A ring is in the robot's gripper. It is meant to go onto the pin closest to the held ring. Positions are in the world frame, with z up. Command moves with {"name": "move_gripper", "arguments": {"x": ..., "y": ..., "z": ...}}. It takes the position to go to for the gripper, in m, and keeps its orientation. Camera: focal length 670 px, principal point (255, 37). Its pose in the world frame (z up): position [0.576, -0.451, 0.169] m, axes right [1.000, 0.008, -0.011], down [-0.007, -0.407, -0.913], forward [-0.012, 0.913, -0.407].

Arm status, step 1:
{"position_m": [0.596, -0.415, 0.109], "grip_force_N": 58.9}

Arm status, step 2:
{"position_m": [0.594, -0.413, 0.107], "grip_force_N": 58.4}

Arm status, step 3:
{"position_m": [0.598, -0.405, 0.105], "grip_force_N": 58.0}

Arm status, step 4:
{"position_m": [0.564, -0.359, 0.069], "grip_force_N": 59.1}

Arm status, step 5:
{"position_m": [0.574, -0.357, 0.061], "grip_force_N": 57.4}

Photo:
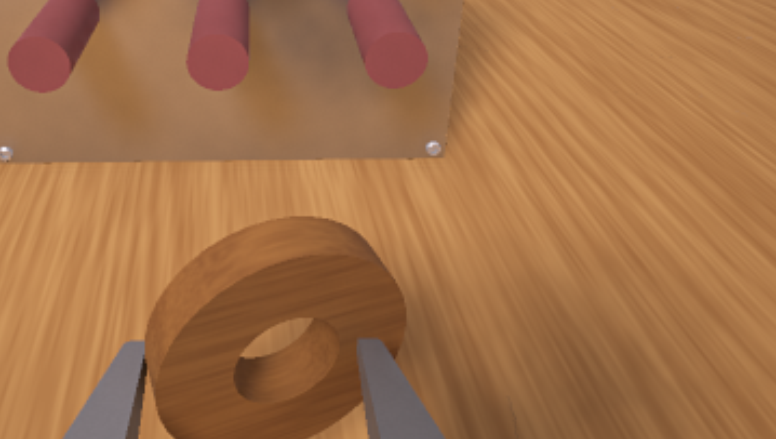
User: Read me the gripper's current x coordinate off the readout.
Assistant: 0.574
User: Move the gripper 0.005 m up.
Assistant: {"name": "move_gripper", "arguments": {"x": 0.574, "y": -0.357, "z": 0.066}}
